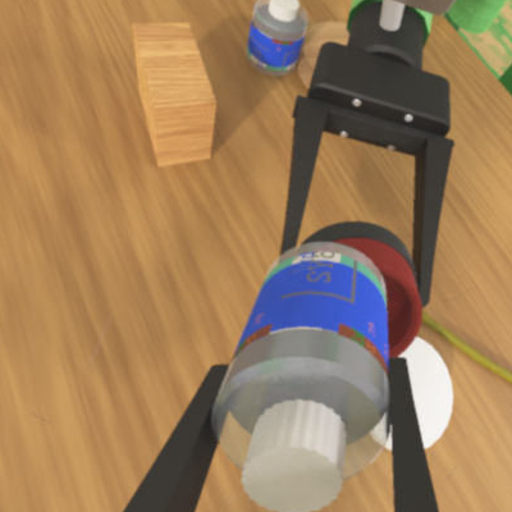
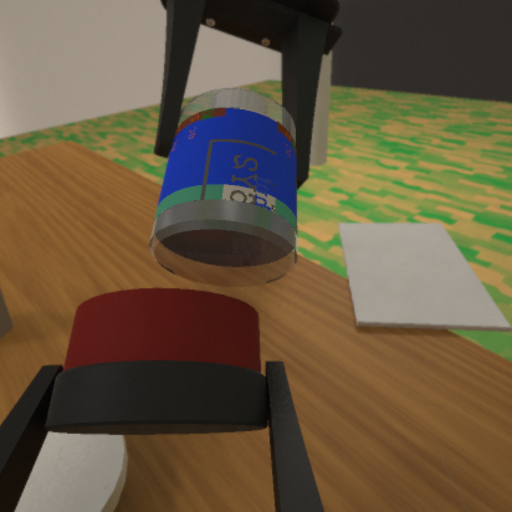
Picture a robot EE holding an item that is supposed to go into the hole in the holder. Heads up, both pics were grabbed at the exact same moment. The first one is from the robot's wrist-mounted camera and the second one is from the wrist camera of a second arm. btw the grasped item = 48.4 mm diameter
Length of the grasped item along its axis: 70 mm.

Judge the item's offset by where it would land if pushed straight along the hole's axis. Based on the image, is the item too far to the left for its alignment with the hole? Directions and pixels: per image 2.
No
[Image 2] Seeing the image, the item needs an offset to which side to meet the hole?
The left
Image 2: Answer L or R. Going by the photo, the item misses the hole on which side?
R
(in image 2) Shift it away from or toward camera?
Away
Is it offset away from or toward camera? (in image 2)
Toward
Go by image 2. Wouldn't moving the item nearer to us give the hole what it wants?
No
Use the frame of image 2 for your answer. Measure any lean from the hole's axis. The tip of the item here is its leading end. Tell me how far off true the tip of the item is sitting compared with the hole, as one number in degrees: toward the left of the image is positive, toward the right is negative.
5°
